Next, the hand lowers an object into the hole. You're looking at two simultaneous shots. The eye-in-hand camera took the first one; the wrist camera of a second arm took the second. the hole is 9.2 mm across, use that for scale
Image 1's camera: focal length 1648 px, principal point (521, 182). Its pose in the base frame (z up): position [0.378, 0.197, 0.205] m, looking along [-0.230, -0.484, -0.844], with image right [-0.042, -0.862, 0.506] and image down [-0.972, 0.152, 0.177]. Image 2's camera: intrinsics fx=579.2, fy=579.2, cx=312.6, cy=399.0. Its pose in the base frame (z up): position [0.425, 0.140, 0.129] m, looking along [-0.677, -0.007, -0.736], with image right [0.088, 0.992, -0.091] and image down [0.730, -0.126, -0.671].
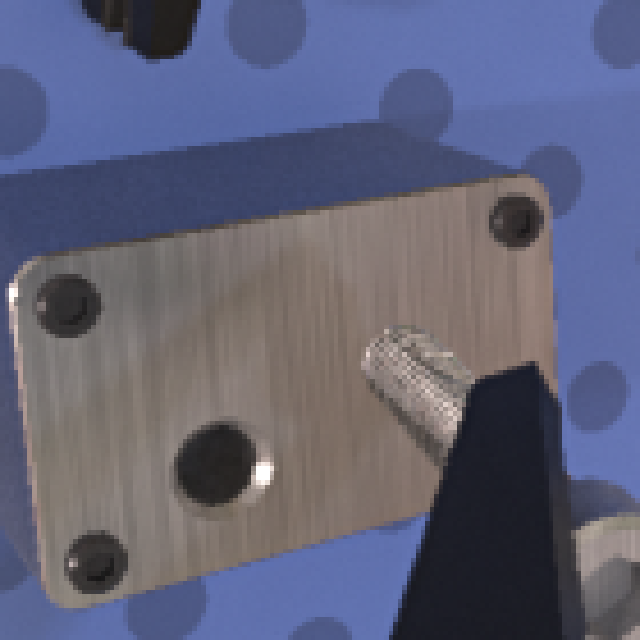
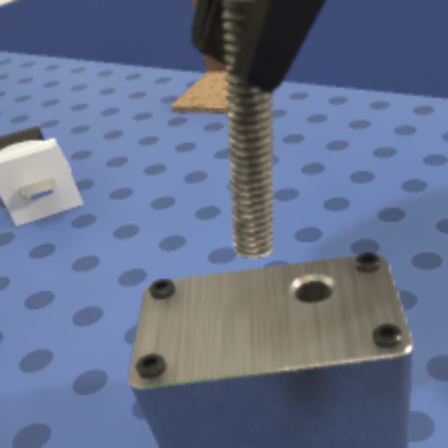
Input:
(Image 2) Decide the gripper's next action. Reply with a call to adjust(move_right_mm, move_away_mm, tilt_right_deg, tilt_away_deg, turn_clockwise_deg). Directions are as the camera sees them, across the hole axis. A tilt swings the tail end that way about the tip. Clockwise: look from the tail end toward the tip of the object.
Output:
adjust(11.6, 16.6, -9, -3, 0)
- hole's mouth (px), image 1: (222, 469)
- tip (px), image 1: (400, 360)
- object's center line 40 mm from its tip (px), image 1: (562, 541)
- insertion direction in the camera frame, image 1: [-0.51, -0.18, 0.84]
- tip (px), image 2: (253, 249)
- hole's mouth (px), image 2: (312, 288)
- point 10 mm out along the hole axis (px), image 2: (308, 253)
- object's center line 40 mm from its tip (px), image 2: (247, 9)
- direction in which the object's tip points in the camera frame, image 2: [-0.05, 0.72, 0.69]
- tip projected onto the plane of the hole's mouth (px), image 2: (270, 339)
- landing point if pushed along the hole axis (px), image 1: (305, 302)
